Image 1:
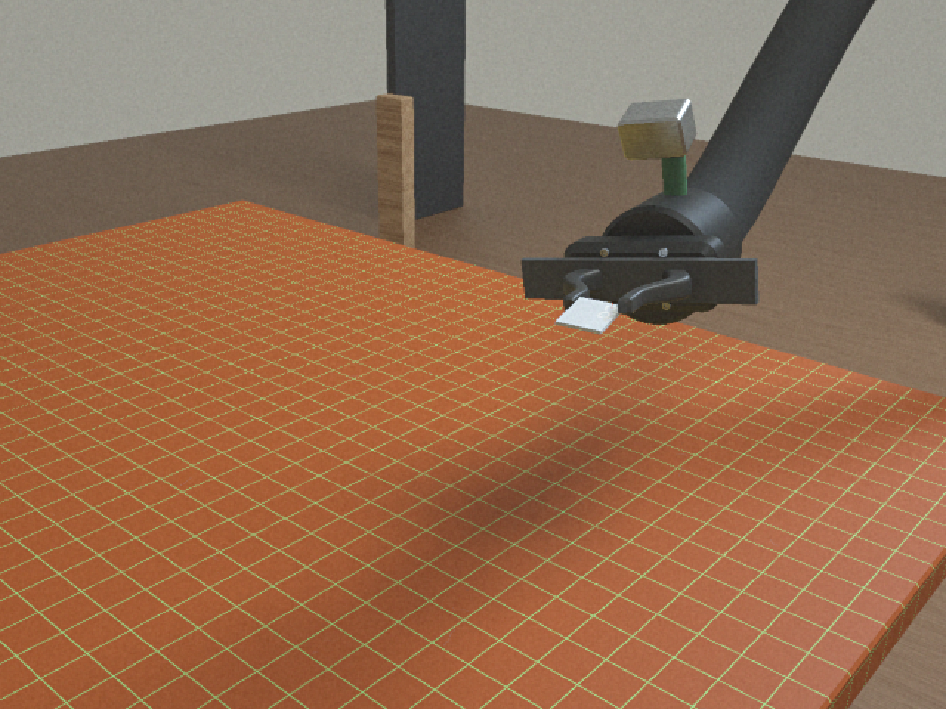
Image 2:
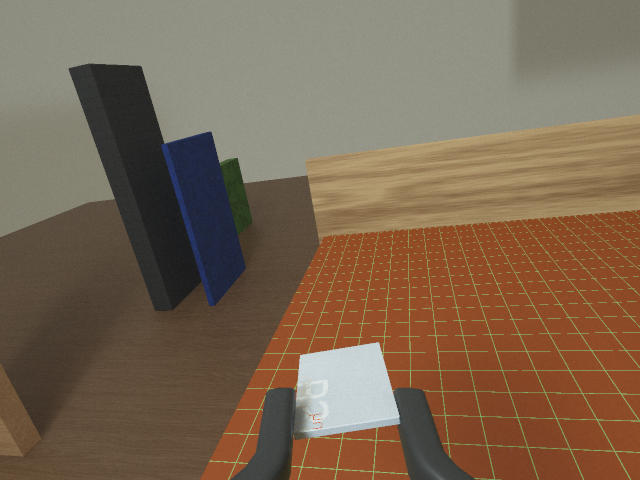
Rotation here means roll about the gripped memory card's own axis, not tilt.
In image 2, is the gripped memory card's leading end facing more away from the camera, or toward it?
Away
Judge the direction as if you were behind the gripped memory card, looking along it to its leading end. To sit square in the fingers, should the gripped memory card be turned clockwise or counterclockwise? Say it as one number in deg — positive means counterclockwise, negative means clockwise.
-10
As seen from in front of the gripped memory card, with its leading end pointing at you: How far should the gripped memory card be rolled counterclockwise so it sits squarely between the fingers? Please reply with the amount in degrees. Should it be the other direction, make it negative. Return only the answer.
+10
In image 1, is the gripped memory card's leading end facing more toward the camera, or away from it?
Toward
